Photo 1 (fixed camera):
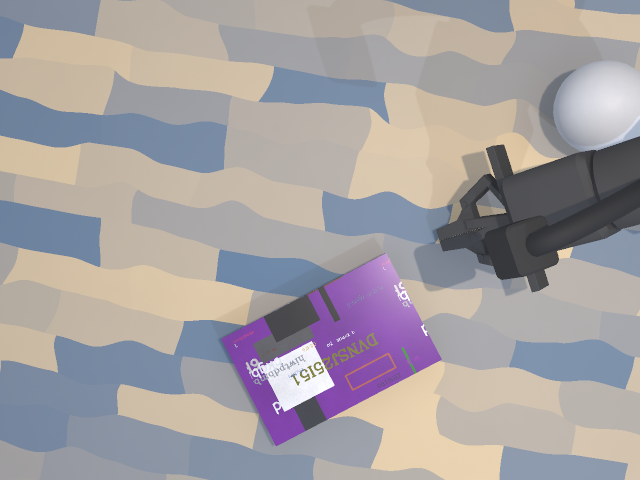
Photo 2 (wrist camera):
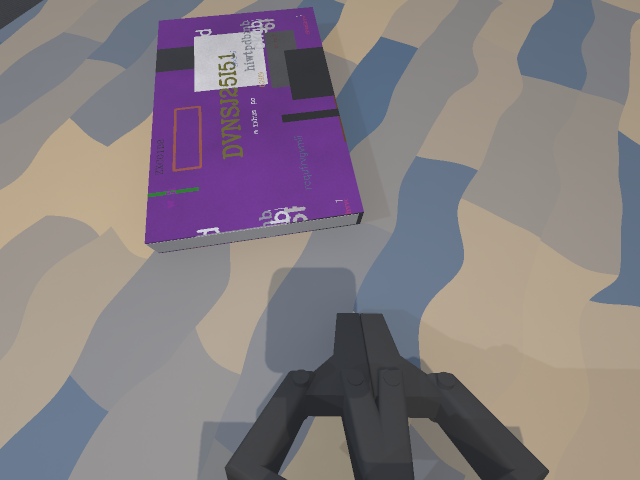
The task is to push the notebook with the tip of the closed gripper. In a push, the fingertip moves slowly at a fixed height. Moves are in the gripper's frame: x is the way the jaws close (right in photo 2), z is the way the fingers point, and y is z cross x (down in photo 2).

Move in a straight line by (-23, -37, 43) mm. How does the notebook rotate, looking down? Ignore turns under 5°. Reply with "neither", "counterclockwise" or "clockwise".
neither
